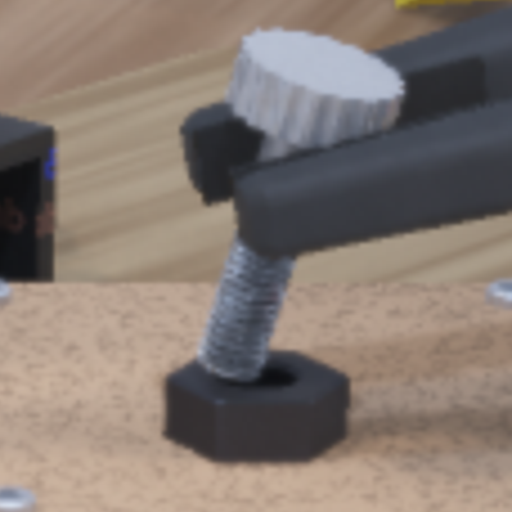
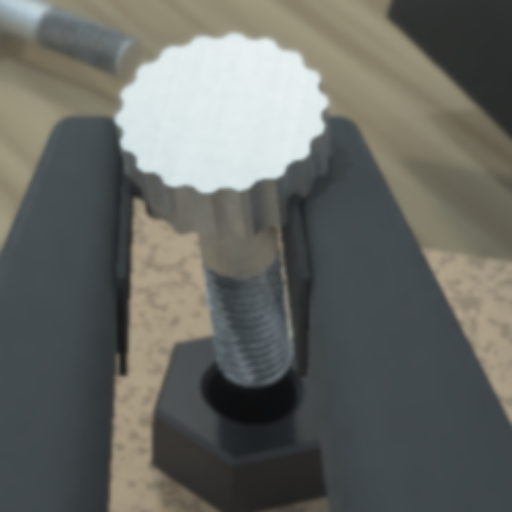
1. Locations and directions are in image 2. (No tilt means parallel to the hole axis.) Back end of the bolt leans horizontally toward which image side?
Left

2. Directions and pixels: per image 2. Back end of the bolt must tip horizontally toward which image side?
Right

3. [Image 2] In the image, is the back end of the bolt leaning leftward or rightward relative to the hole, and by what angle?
Leftward, 7°

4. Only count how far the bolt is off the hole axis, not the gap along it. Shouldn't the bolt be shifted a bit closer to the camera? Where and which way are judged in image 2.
Yes

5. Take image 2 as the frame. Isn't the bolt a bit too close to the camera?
No

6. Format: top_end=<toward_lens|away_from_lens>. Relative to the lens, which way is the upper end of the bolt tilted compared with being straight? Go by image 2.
top_end=toward_lens
